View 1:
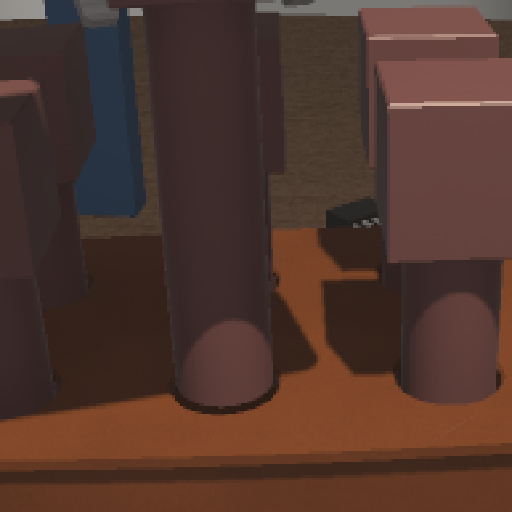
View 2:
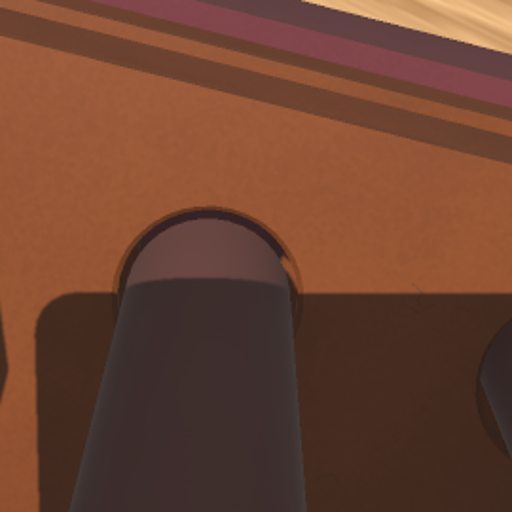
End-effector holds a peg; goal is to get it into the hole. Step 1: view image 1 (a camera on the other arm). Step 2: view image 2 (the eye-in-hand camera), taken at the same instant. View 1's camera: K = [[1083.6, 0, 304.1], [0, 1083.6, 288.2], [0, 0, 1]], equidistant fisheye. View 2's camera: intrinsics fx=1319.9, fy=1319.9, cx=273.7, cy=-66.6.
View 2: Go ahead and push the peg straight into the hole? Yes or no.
Yes. It's lined up and straight, so push it straight in.
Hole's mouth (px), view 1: [224, 382]
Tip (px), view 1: [224, 379]
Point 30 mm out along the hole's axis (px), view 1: [213, 242]
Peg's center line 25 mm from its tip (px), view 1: [216, 263]
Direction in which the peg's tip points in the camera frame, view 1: [0.03, 0.89, 0.46]
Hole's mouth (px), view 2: [207, 299]
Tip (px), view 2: [207, 298]
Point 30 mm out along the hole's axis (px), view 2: [198, 424]
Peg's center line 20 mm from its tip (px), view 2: [201, 375]
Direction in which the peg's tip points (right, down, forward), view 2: [-0.02, -0.11, 0.99]
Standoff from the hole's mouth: 1.1 mm
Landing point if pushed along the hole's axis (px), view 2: [208, 295]
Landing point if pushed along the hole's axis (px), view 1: [225, 384]
